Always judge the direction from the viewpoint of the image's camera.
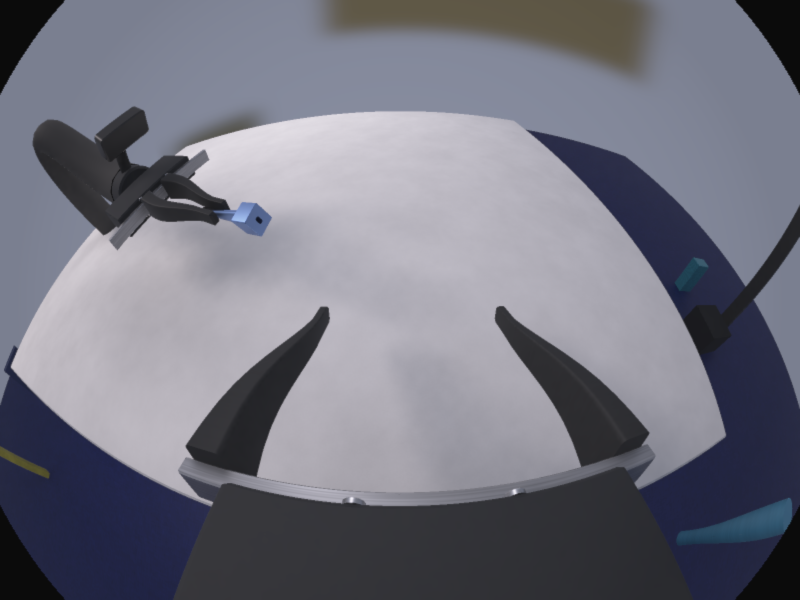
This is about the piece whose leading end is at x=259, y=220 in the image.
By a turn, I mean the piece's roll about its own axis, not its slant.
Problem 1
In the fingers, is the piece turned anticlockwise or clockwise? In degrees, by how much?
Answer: 18° anticlockwise

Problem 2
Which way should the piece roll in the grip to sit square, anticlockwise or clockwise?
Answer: clockwise
